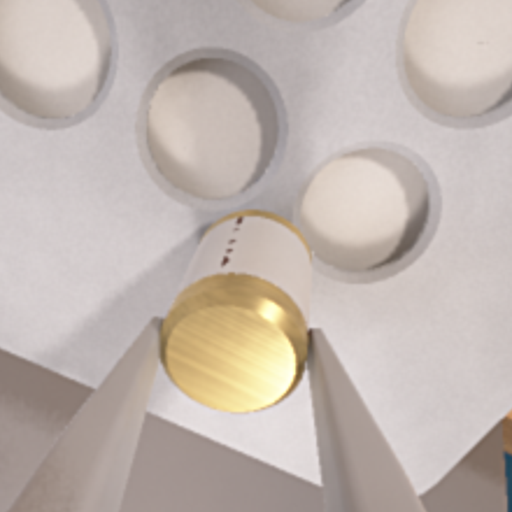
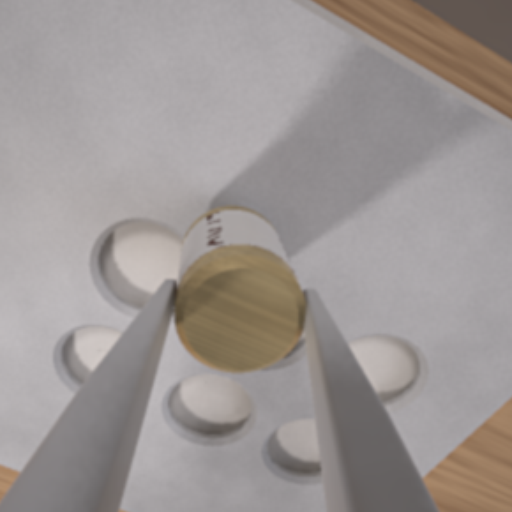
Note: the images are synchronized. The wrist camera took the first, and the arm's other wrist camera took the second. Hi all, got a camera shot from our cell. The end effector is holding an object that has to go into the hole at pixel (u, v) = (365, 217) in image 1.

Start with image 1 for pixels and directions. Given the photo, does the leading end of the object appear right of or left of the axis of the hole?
Left

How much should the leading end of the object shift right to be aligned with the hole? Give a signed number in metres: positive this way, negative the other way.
0.0275
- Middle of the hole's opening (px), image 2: x=145, y=272
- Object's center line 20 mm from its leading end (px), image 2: x=234, y=281

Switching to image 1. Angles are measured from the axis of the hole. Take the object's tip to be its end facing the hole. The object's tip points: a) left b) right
b

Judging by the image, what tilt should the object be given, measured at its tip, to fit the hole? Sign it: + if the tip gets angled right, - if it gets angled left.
-6.7°
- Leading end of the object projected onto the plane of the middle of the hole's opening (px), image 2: x=231, y=244
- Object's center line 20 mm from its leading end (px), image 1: x=244, y=303
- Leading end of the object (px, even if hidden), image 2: x=230, y=252
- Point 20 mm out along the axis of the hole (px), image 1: x=381, y=246
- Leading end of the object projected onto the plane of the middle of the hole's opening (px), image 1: x=254, y=253
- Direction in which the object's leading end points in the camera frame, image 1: [0.18, -0.58, 0.80]
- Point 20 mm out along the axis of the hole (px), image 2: x=130, y=305

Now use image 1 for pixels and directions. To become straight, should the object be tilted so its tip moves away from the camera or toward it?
It should be tilted so its tip moves away from the camera.

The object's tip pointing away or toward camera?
toward
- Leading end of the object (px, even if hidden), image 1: x=254, y=262

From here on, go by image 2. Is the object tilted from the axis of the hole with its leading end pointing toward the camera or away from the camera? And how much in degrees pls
5.8 degrees away

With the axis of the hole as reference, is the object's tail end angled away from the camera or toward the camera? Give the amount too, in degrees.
5.8 degrees toward

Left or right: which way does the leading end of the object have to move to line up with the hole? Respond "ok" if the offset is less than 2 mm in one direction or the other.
Left

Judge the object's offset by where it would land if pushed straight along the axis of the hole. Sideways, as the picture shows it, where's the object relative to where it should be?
Too far right
